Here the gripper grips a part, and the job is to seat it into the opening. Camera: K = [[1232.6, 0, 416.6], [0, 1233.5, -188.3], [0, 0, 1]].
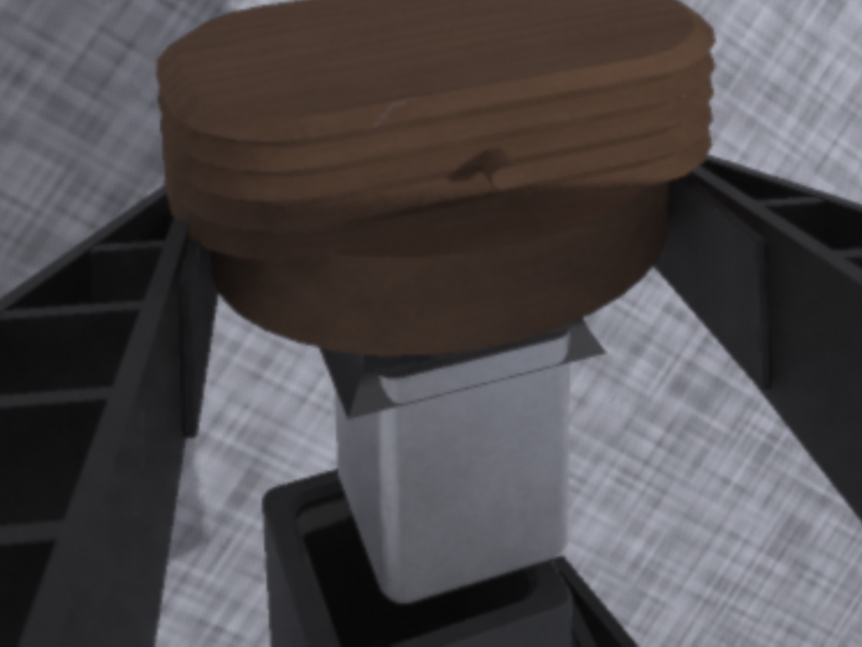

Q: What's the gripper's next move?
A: Shift the part 4.5 mm left and 1.7 mm toward the camera. Then slide it straight in.

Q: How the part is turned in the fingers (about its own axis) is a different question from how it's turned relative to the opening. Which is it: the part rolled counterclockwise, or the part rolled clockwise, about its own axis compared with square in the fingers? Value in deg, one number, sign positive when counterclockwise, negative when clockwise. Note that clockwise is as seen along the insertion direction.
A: +12

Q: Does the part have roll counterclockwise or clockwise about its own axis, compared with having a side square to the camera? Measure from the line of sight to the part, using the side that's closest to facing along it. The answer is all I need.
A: Counterclockwise

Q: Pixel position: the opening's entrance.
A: (408, 542)

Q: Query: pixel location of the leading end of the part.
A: (448, 509)

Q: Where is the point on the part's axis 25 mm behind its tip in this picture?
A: (445, 313)

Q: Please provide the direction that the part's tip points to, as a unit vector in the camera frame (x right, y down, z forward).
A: [0.02, 0.97, 0.23]

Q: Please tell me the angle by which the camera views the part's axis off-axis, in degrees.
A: 47

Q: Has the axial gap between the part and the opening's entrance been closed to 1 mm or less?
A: No

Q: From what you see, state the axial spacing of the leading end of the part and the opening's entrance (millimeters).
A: 2.5

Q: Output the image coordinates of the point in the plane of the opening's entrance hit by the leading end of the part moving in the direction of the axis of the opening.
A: (449, 528)

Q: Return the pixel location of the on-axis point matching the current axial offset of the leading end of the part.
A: (408, 523)
